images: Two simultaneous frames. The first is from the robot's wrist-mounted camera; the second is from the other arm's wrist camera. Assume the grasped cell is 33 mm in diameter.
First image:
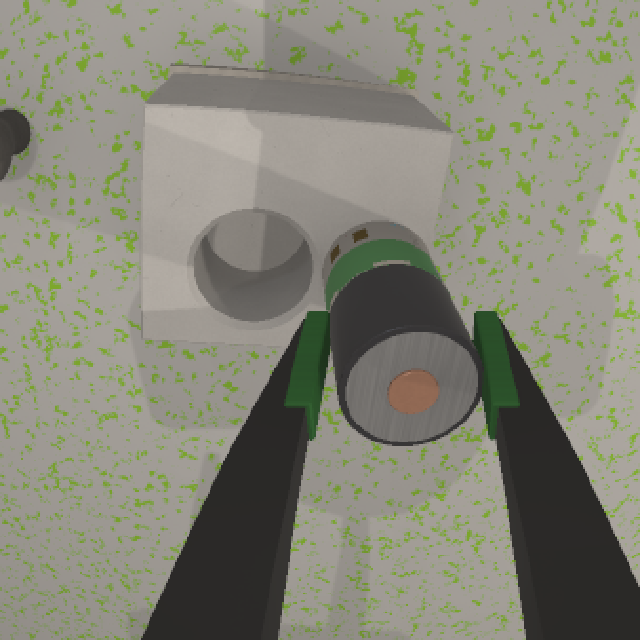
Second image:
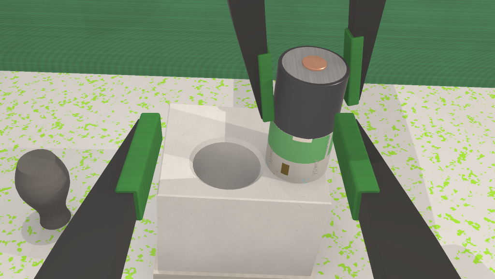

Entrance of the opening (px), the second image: x=227, y=162
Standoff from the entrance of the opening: 0.5 mm
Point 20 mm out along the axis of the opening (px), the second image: x=230, y=132
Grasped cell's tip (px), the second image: x=296, y=161
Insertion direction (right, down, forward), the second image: [-0.10, 0.75, 0.65]
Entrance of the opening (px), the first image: x=253, y=272
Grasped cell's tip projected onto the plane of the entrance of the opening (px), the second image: x=296, y=161
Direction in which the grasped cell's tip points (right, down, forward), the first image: [-0.16, -0.52, 0.84]
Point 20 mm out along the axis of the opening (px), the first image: x=252, y=303
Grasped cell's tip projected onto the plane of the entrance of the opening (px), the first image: x=377, y=271
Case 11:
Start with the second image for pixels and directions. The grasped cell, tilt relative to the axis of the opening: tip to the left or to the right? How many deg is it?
1.1° right
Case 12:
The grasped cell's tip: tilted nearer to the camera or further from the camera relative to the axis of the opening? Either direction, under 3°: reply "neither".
neither
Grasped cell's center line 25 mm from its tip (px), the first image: x=389, y=312
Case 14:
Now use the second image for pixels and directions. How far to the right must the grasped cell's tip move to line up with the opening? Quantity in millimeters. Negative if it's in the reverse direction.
-35.7
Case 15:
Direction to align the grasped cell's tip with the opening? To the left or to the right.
Left
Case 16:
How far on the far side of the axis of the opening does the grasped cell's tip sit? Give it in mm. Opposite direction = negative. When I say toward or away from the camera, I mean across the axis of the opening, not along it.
+8.4
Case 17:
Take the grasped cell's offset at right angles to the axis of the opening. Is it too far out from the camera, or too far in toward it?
Too far out from the camera, 8.4 mm.
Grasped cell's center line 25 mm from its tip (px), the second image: x=302, y=125
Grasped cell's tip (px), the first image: x=377, y=272
